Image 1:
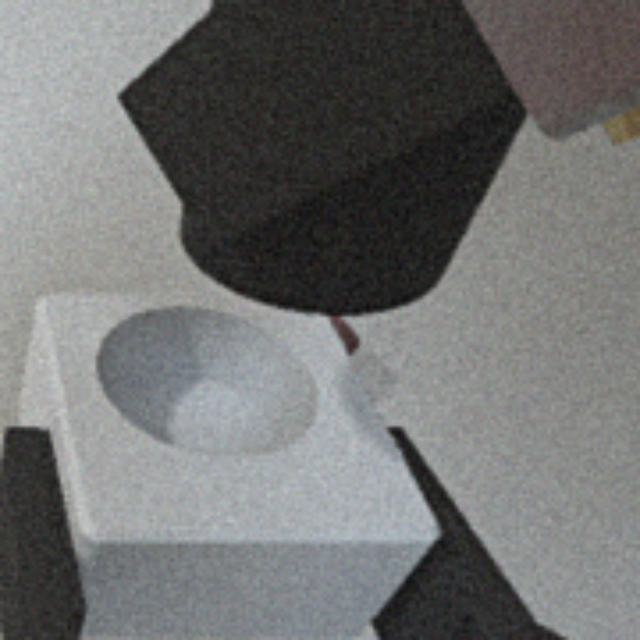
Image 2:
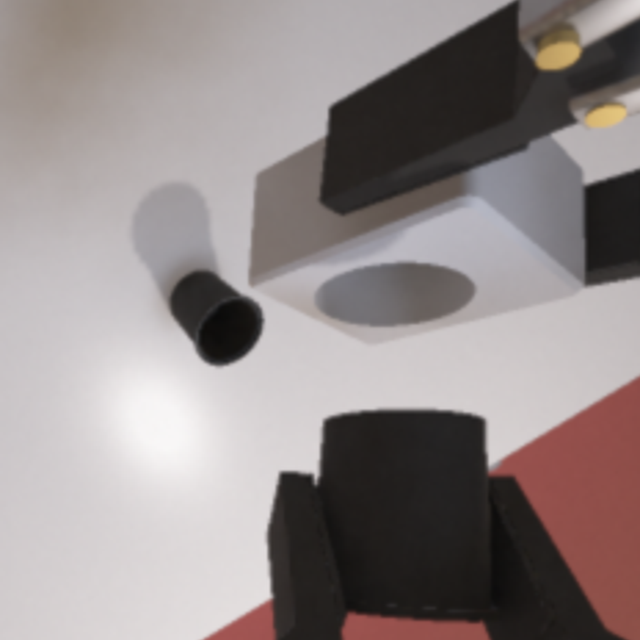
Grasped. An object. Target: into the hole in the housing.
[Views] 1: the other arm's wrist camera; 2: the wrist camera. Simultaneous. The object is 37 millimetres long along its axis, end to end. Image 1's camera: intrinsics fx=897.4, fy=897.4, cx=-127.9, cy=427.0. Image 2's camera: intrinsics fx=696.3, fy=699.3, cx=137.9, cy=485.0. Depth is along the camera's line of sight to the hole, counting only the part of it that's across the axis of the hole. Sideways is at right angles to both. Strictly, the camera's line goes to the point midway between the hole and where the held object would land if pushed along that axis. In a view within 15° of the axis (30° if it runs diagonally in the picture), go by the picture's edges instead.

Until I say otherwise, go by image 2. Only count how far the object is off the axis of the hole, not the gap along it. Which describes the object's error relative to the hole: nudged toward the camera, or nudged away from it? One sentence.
It's nudged toward the camera.
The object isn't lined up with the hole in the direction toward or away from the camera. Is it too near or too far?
Too near
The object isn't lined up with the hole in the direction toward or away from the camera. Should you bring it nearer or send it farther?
Farther
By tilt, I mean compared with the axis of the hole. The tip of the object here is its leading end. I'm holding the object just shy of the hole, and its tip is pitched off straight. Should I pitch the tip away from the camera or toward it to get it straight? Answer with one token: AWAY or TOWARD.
AWAY
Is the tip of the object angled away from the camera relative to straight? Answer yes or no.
no
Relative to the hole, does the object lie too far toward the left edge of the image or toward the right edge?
It lies too far toward the right edge.
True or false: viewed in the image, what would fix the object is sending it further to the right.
False
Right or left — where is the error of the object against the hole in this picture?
Right
